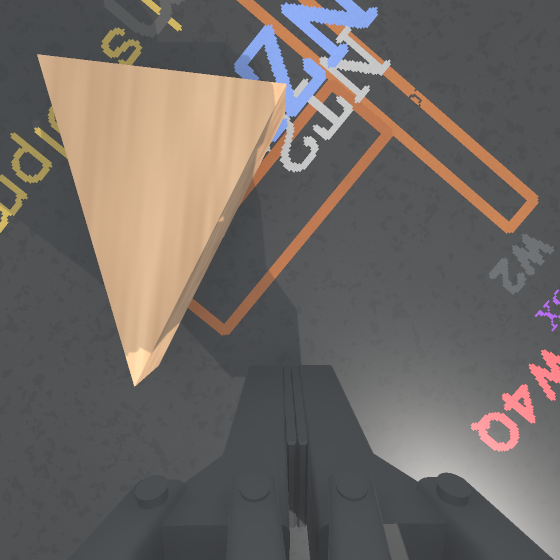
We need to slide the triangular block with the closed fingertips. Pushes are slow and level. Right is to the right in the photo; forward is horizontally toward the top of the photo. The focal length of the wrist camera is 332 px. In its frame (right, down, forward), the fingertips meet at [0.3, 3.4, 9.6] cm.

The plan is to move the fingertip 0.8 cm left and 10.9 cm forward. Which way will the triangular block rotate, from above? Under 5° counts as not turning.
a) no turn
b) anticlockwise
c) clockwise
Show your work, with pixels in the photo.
The push goes from [290, 397] to [261, 0].
In the photo, it goes mostly up.
The center of mass is at [164, 186]. Projected to the push's height, it's at [159, 182].
The push's line passes right of the center of mass.
Pushing up, right of the center of mass, turns it counterclockwise.
Answer: b
